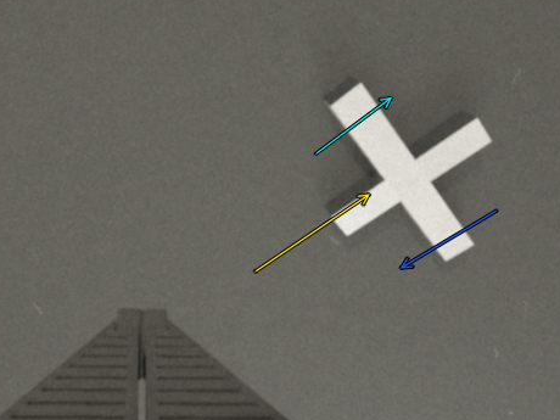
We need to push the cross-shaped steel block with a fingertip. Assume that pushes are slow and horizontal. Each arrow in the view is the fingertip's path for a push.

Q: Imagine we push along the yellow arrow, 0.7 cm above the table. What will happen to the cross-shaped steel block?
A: It slides along with almost no turn.
